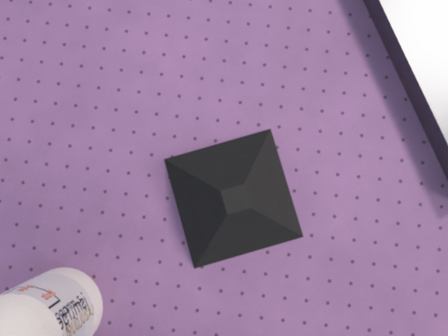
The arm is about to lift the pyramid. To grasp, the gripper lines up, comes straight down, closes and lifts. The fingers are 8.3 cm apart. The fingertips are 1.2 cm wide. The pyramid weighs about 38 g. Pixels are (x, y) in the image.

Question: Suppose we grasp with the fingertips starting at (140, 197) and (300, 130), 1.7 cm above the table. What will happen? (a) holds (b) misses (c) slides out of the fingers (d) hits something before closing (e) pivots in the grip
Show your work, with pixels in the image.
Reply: Way in: clear.
The fingers overlap it by 0.7 cm from their tips.
They meet a corner or a slope.
That's too steep for friction to hold.
Answer: c
